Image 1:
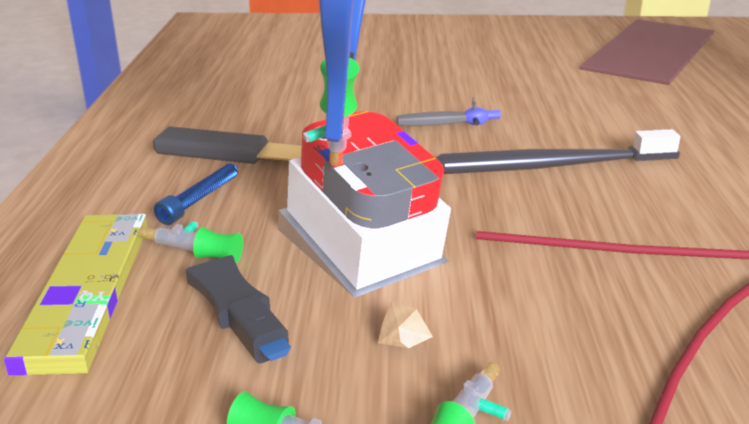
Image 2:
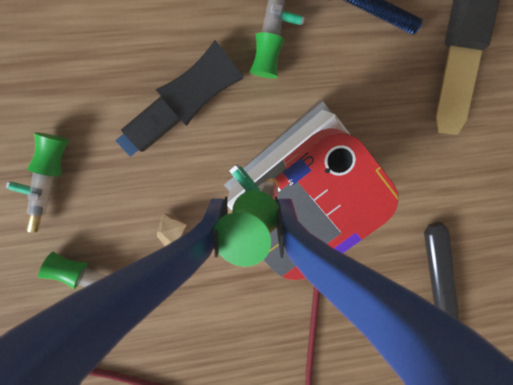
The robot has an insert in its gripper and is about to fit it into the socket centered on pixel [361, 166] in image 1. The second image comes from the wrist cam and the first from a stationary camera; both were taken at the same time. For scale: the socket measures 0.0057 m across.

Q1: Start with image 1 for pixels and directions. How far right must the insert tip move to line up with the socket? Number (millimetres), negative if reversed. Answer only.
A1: 10
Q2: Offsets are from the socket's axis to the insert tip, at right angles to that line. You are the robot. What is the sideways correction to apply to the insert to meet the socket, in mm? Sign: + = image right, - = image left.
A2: +10 mm
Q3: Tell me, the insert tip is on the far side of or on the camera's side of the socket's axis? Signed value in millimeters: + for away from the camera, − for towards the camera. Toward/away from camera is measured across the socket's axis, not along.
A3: -3
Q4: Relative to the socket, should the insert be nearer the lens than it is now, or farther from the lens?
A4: Farther
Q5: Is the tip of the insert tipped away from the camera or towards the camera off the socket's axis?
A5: Away
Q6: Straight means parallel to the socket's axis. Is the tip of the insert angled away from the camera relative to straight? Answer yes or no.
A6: yes
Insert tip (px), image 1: (336, 162)
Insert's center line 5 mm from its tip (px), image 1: (336, 152)
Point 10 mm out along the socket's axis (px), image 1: (363, 145)
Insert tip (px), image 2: (271, 184)
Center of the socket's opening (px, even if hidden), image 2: (281, 206)
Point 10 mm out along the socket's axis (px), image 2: (283, 216)
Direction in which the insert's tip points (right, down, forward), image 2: [0.20, -0.30, 0.93]
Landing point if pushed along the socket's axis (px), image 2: (271, 182)
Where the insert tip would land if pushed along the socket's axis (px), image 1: (335, 168)
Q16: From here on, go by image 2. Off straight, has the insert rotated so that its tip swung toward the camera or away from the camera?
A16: Away from the camera
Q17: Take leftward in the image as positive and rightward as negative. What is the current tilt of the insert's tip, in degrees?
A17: -11°
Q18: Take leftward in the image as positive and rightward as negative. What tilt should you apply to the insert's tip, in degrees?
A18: 11°
